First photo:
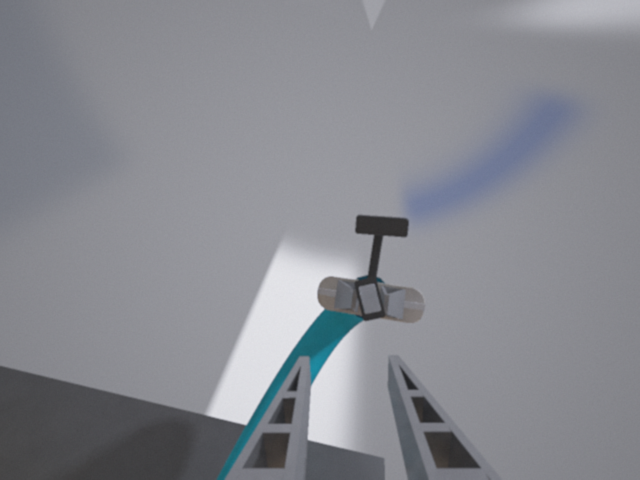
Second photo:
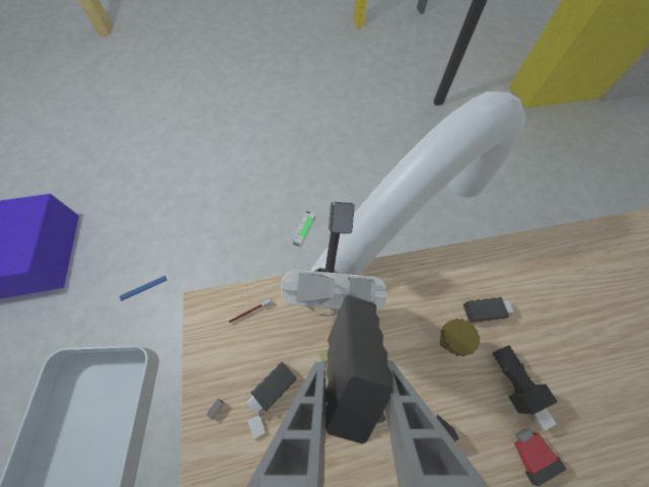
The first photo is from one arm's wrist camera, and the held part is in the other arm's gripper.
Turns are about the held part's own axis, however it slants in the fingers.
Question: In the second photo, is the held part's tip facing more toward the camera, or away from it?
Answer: away

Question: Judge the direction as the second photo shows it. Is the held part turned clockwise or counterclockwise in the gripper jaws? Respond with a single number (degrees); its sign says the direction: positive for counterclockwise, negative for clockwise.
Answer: -21

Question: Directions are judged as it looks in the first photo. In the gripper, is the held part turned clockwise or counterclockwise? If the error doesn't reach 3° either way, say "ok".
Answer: counterclockwise
